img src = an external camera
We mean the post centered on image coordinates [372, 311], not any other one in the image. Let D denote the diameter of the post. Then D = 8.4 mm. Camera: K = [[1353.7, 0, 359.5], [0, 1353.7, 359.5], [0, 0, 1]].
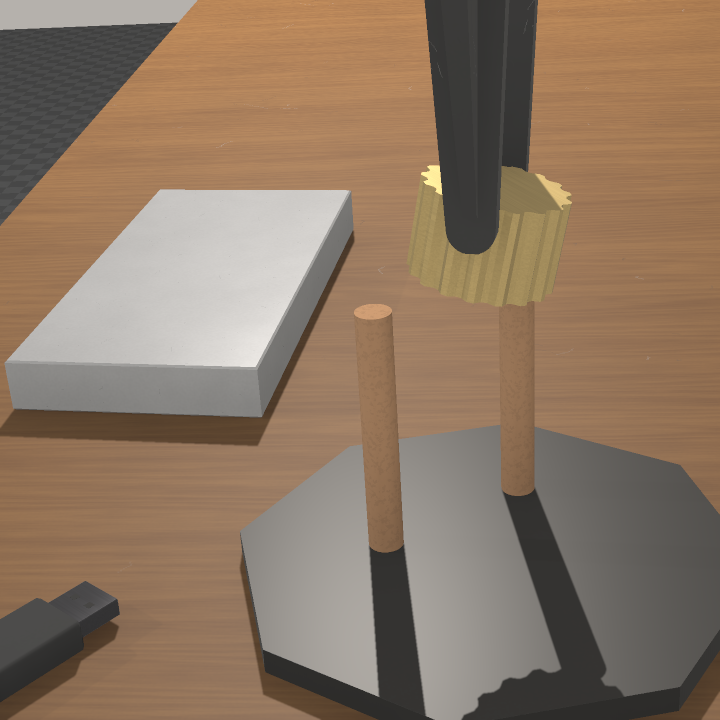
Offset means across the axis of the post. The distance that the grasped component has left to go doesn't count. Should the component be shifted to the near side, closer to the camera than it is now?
Yes
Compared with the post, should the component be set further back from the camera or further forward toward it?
Further forward
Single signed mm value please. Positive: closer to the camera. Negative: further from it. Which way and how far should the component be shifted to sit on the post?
10
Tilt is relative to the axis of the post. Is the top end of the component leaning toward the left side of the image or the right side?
Right side
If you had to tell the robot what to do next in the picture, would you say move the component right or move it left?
I'd say move it left.
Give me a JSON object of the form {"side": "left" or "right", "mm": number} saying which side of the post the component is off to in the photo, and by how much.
{"side": "right", "mm": 24}
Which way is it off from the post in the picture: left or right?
Right
